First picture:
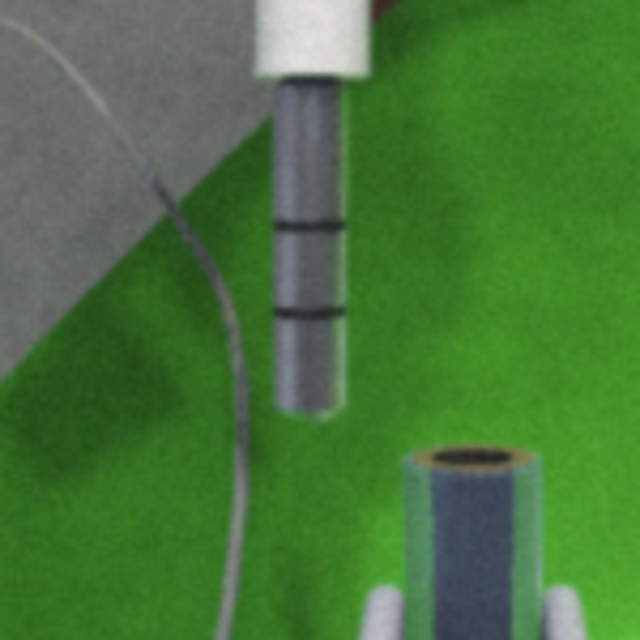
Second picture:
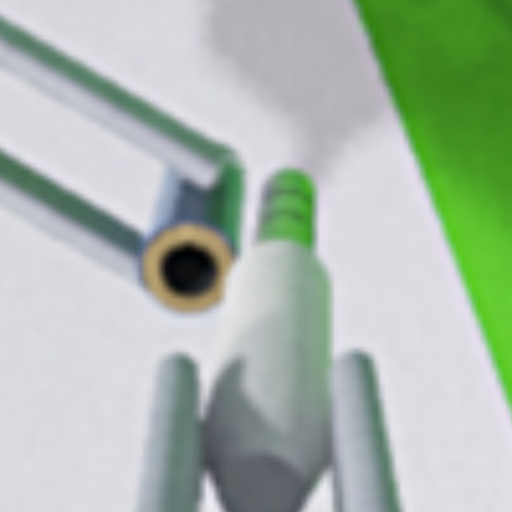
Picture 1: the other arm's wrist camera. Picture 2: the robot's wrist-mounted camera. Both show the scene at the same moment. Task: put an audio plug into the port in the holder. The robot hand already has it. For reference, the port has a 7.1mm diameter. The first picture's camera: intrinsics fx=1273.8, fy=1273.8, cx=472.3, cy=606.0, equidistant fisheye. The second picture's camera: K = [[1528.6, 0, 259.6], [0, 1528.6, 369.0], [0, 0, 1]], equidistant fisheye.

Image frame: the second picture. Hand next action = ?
Shift the audio plug 10.3 mm to the left and 11.1 mm further from the camera. Then push it straight in.
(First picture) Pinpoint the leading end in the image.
(309, 415)
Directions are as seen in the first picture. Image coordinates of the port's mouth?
(472, 457)
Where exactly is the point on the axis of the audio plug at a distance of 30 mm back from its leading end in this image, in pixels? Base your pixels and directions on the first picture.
(311, 76)
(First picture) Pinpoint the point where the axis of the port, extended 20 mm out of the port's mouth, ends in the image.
(472, 223)
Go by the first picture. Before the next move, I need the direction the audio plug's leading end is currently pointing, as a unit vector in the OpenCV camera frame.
[-0.03, 0.94, 0.34]
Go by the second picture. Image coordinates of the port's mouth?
(189, 270)
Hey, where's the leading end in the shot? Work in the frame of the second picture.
(289, 192)
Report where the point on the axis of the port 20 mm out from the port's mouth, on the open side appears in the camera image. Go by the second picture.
(177, 336)
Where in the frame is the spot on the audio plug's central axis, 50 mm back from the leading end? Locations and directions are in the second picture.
(272, 381)
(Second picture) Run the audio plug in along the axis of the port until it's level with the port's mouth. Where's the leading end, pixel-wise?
(289, 185)
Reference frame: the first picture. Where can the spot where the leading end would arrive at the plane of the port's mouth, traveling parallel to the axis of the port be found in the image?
(310, 447)
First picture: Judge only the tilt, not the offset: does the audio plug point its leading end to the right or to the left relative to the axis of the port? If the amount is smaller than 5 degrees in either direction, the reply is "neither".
neither
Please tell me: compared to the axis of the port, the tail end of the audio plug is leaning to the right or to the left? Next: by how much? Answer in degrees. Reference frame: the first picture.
Right, 1 degree
